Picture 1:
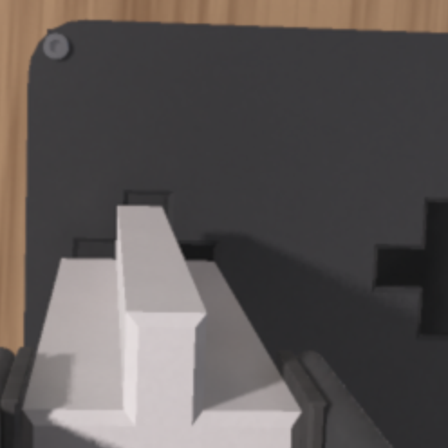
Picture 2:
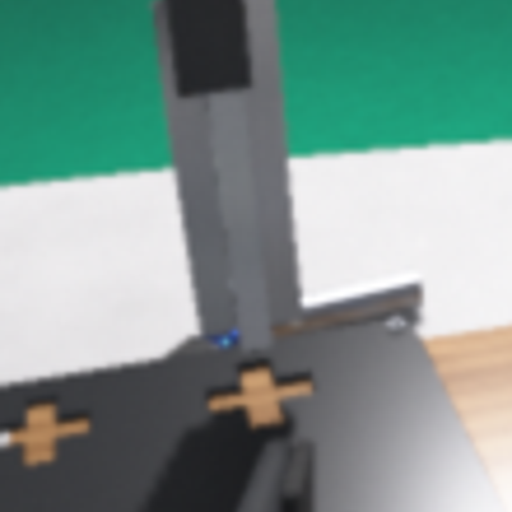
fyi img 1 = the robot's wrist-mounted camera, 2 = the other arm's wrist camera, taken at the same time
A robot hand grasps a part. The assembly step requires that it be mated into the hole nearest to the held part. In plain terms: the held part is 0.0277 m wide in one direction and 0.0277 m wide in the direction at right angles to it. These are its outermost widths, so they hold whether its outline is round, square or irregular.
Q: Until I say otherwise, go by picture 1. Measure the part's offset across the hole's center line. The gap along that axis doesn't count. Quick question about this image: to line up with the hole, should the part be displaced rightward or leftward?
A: It should be displaced rightward.
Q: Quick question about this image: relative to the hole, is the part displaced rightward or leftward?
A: It's displaced leftward.
